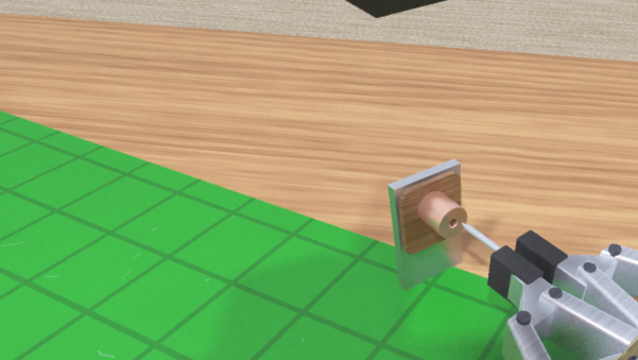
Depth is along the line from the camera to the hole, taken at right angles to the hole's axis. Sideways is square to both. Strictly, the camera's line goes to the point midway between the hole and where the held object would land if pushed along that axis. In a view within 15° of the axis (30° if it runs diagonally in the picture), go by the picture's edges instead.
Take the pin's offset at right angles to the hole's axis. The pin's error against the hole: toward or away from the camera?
Toward
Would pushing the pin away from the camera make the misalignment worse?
No
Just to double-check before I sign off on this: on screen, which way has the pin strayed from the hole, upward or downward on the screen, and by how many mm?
Upward, 2.0 mm
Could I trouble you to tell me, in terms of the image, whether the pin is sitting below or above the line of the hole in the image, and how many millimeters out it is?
Above, 2.0 mm
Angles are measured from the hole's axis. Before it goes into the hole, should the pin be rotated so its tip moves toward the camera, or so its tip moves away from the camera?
It should be rotated so its tip moves away from the camera.
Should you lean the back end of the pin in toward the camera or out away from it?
toward
